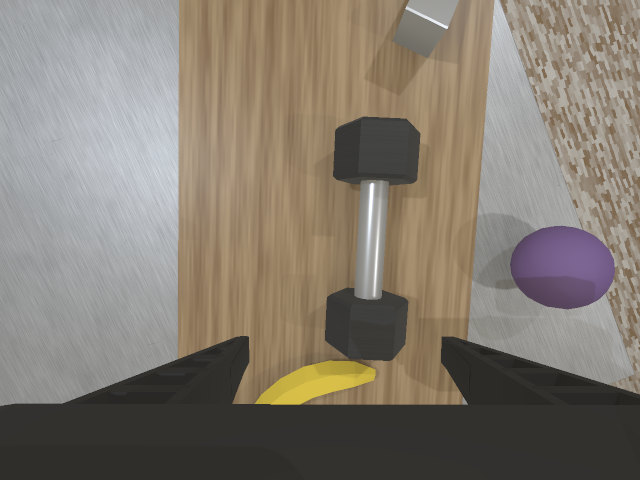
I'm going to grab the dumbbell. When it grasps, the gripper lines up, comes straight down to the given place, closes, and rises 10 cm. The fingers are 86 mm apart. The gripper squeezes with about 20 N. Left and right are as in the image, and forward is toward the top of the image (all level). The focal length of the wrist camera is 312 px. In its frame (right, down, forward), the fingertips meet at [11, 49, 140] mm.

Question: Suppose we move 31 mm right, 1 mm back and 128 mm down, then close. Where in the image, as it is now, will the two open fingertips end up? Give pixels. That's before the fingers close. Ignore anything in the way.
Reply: [320, 286] and [421, 286]

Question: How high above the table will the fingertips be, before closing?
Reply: 39 mm

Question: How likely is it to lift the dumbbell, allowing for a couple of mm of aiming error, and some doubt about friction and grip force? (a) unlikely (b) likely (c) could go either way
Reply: a

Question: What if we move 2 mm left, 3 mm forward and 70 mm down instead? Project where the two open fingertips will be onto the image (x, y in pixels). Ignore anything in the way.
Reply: [270, 300] and [398, 300]

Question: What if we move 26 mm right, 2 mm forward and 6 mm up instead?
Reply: [307, 351] and [508, 351]
